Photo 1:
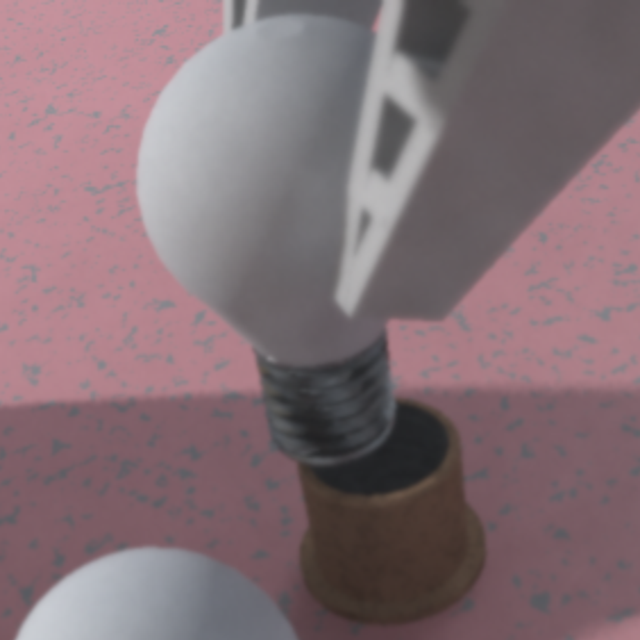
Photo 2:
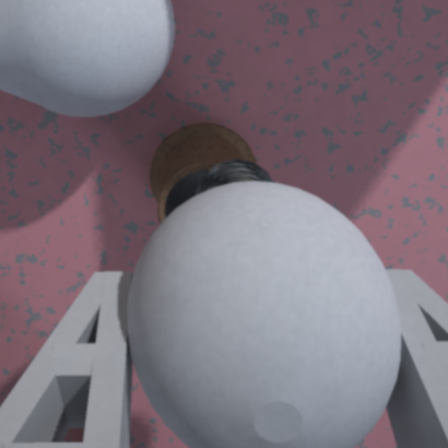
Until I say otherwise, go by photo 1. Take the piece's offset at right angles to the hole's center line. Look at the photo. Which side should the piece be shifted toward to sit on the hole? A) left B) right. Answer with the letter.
B

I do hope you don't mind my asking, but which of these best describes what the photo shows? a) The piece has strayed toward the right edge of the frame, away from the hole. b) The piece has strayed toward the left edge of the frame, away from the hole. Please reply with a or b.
b

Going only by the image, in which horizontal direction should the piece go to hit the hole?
Rightward

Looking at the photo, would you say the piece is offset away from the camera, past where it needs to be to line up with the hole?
Yes

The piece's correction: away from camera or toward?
Toward the camera.

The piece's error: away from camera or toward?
Away from the camera.

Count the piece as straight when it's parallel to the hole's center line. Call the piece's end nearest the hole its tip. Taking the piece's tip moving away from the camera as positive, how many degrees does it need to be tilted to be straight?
-2°
